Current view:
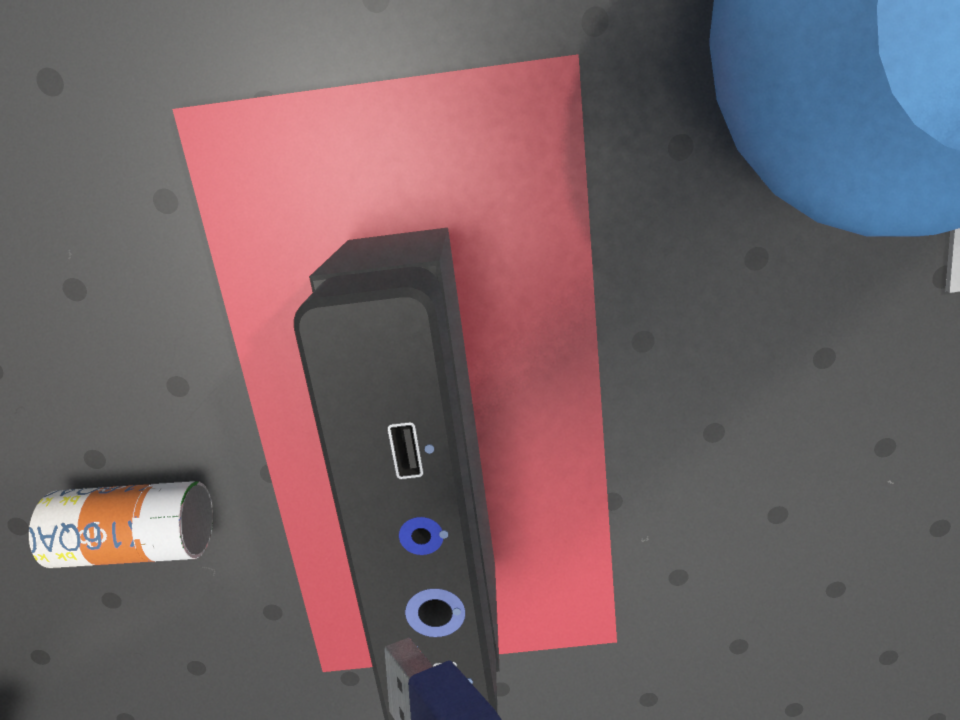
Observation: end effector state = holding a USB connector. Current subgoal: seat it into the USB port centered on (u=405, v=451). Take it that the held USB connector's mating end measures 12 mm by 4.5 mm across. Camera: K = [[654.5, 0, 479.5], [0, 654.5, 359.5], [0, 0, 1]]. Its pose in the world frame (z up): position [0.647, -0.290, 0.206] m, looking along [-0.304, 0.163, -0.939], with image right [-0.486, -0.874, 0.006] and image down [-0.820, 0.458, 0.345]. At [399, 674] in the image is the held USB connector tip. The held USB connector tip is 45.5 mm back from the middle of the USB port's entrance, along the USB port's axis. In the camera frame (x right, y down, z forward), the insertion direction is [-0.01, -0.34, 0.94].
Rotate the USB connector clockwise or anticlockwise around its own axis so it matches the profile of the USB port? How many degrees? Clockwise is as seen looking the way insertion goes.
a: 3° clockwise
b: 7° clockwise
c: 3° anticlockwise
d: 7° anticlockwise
d
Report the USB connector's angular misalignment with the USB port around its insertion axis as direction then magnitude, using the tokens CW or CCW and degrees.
CW 7
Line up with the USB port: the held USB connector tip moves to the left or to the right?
Left
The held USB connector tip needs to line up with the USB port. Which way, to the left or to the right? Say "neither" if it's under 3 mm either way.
Left
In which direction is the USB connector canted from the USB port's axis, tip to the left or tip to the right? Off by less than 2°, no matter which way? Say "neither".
Left
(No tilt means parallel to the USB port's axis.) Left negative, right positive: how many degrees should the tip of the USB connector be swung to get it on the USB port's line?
28°
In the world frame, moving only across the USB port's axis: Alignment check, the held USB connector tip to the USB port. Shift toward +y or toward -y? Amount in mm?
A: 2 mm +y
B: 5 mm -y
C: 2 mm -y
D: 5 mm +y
B
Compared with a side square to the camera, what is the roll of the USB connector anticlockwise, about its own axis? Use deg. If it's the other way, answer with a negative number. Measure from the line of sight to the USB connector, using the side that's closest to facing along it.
-26
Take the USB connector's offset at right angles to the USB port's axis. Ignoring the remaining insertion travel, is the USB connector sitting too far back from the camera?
Yes.
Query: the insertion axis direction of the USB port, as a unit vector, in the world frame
[0.00, 0.00, -1.00]
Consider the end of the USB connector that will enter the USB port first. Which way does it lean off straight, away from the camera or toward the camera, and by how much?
Away from the camera, 16°
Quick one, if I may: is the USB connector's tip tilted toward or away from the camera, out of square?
Away
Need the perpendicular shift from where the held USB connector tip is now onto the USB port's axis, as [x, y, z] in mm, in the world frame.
[15.7, -5.4, 0.0]
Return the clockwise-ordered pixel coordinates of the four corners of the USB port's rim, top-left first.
[389, 426], [412, 424], [421, 474], [399, 477]
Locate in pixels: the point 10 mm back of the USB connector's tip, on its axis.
[426, 711]
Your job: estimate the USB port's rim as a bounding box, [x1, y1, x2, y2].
[389, 424, 421, 477]
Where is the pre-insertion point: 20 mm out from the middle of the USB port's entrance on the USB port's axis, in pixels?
[395, 501]
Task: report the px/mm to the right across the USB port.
4.6
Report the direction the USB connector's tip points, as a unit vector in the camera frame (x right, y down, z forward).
[-0.51, -0.14, 0.85]
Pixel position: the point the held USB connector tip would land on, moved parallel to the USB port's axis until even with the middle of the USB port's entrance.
[421, 515]
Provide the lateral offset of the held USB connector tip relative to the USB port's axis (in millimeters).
17
